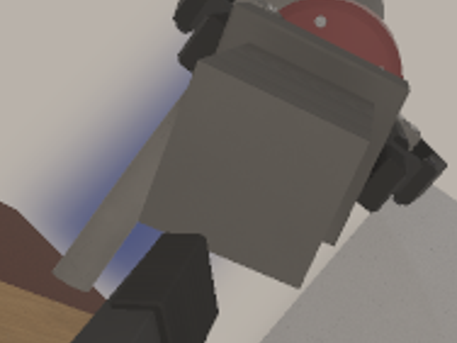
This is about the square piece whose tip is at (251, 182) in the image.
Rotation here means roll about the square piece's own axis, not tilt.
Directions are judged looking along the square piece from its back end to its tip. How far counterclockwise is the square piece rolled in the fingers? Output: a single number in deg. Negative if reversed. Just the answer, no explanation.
-14
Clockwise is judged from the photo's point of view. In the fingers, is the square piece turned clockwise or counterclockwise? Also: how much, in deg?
Counterclockwise, 14 degrees
